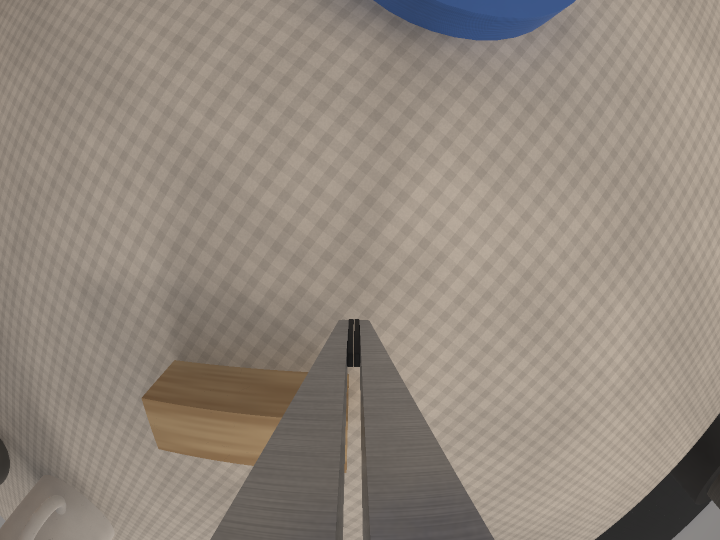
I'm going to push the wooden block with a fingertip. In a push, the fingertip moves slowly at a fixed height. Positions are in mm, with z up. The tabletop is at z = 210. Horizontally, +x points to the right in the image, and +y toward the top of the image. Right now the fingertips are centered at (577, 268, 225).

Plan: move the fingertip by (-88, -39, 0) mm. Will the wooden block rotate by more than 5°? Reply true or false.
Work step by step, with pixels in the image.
The push goes from (354, 325) to (161, 397).
In the image, it goes mostly left.
The center of mass is at (250, 415).
The push's line passes above the center of mass.
Pushing left, above the center of mass, turns it counterclockwise.
Answer: true
